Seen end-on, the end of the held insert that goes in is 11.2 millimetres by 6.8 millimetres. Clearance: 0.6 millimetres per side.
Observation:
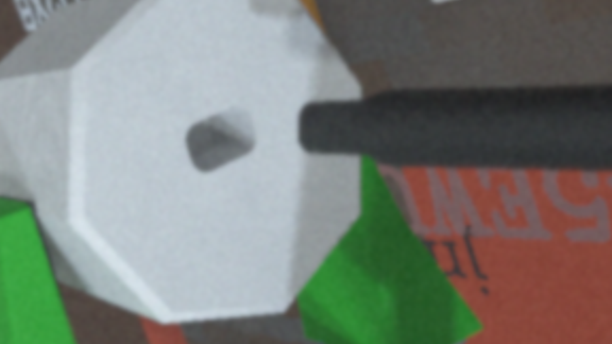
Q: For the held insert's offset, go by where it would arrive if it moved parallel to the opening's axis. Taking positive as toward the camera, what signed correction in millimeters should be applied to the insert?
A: +1.1 mm

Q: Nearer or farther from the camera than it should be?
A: farther

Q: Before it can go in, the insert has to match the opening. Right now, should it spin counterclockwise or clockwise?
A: counterclockwise

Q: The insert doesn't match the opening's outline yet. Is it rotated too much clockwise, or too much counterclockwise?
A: It's rotated too much clockwise.

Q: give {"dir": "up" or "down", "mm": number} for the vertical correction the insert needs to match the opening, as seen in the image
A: {"dir": "down", "mm": 1.6}
